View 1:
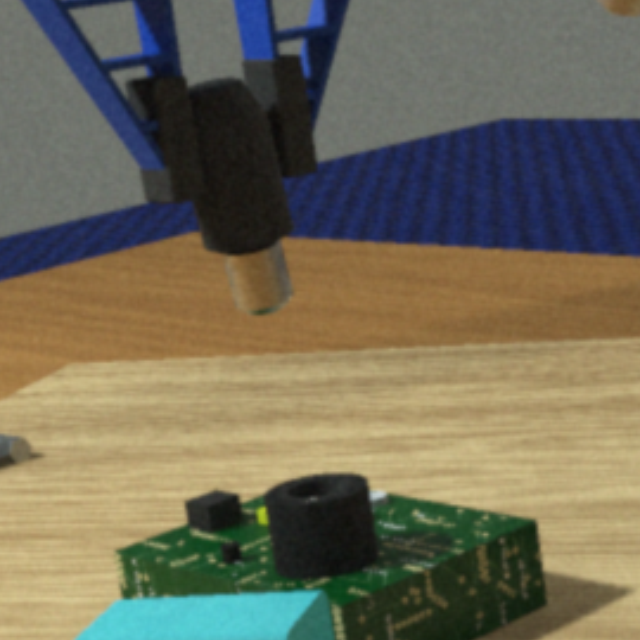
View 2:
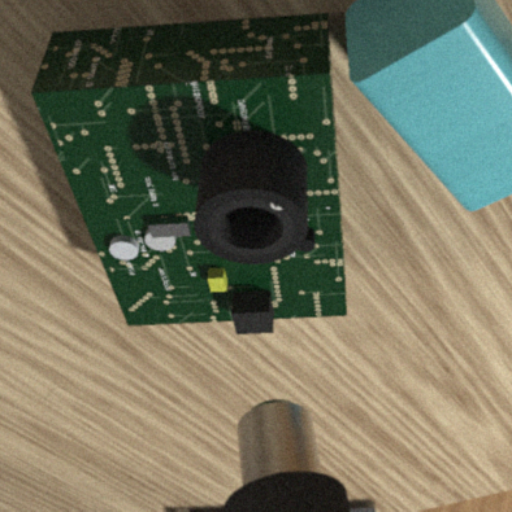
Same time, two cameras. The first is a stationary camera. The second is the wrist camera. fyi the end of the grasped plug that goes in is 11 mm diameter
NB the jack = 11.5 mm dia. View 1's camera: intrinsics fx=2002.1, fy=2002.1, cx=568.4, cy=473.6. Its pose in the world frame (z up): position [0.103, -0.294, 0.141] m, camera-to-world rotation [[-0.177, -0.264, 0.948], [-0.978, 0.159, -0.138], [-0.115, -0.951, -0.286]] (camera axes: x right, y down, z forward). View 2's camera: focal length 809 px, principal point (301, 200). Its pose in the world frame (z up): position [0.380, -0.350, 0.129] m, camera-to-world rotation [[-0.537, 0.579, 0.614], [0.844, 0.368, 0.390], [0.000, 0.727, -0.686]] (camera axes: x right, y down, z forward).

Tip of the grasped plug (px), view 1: (266, 307)
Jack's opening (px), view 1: (315, 488)
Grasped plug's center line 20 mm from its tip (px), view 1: (241, 205)
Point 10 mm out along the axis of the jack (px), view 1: (307, 439)
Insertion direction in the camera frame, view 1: [0.11, 0.95, 0.29]
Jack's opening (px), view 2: (251, 228)
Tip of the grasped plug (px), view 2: (273, 414)
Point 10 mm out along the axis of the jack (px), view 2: (248, 272)
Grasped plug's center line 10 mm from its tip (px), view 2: (281, 476)
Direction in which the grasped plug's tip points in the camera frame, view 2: [-0.14, -0.67, 0.73]
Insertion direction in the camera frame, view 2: [0.00, -0.73, 0.69]
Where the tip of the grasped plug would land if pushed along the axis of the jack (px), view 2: (278, 225)
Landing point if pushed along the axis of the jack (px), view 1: (297, 496)
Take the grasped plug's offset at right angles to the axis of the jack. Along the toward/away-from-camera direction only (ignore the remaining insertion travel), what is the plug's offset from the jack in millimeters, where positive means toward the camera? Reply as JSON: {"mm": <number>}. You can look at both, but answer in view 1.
{"mm": 3.3}
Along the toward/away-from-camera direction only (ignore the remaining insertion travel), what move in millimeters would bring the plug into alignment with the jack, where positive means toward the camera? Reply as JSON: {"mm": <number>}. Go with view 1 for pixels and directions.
{"mm": -3.3}
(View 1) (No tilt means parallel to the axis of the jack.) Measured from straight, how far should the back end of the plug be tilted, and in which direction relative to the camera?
8°, away from the camera
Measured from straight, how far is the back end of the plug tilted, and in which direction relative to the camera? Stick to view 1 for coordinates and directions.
8°, toward the camera
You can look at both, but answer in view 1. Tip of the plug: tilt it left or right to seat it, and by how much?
Left by 5°
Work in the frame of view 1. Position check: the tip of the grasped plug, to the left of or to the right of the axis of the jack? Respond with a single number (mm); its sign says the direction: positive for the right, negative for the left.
-3.7
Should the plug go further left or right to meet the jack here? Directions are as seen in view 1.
right
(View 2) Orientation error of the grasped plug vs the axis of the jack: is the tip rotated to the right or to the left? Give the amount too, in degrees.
8° left
